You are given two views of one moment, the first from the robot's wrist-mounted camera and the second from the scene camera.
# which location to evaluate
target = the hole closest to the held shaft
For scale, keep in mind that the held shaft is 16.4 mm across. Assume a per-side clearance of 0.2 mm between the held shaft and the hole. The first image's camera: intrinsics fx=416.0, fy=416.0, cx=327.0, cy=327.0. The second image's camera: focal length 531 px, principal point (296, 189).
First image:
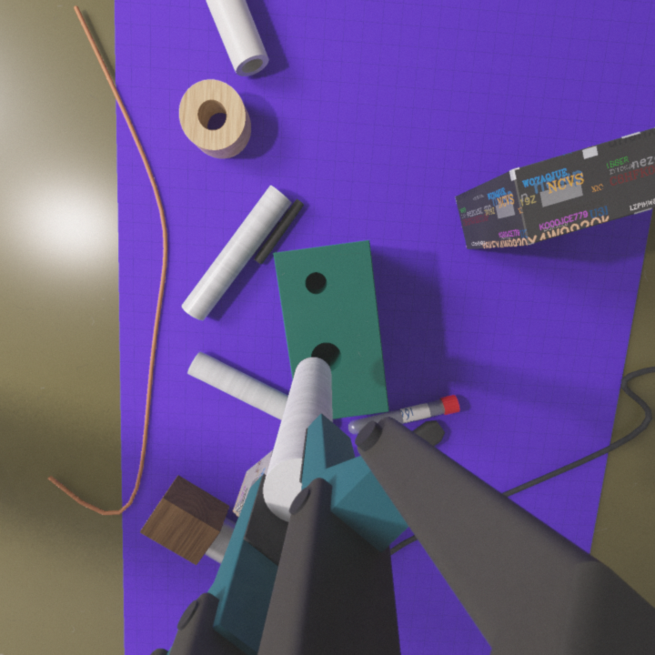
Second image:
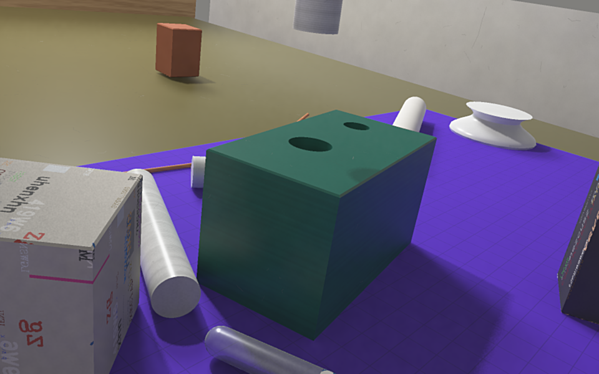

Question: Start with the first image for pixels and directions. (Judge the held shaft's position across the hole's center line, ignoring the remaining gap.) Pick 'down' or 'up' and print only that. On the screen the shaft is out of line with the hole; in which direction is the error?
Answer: up
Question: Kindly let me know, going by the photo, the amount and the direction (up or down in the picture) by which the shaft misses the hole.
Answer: Up, 1.4 mm
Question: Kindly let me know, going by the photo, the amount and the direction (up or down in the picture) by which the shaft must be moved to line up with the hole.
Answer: Down, 1.4 mm
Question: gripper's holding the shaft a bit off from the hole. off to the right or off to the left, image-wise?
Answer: to the left
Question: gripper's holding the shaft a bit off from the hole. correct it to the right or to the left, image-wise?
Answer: to the right
